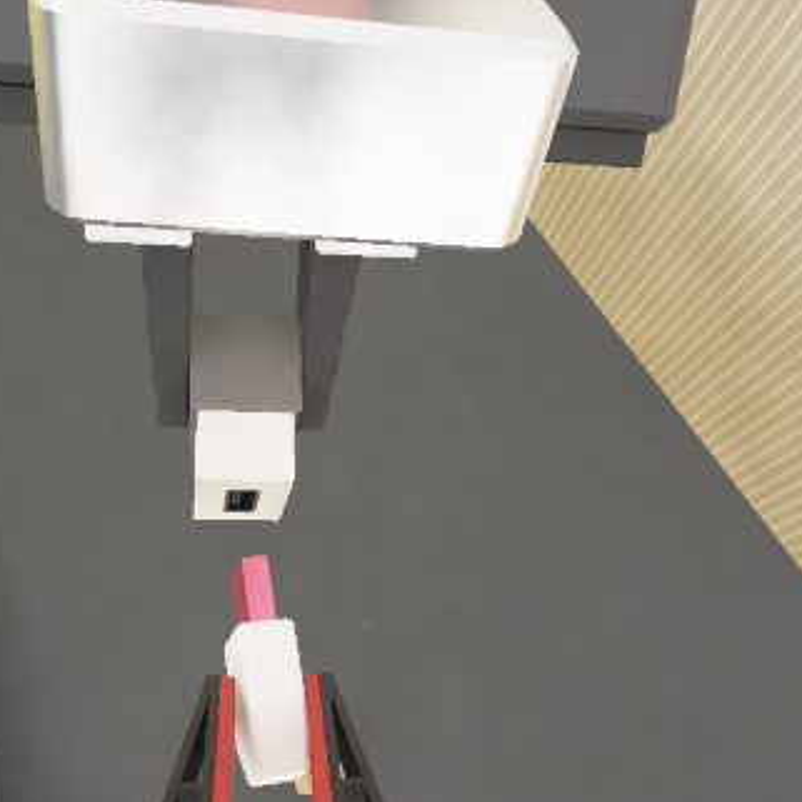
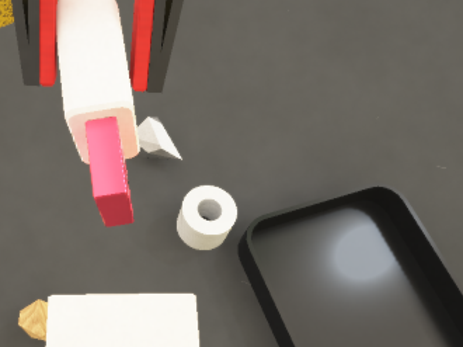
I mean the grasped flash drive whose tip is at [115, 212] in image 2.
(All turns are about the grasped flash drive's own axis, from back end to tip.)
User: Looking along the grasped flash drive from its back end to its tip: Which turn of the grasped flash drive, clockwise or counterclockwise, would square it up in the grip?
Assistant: counterclockwise
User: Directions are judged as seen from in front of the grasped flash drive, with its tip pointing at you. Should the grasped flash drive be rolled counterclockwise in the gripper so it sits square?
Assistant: no
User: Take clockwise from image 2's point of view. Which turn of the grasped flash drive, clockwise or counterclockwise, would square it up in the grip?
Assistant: clockwise
